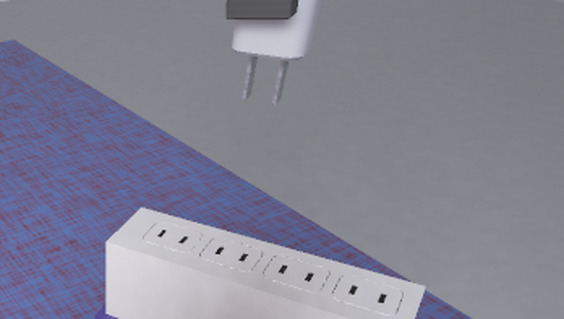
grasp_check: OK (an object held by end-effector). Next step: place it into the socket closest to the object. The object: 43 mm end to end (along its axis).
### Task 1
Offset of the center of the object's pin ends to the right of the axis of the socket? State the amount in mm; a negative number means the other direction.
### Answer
0.2
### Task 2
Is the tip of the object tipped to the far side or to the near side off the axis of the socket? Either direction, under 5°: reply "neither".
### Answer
neither
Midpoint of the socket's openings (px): [231, 254]
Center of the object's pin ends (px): [261, 100]
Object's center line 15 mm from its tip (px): [268, 61]
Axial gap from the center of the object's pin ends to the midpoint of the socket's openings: 77.0 mm
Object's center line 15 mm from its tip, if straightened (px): [268, 61]
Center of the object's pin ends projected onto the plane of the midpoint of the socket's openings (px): [231, 254]
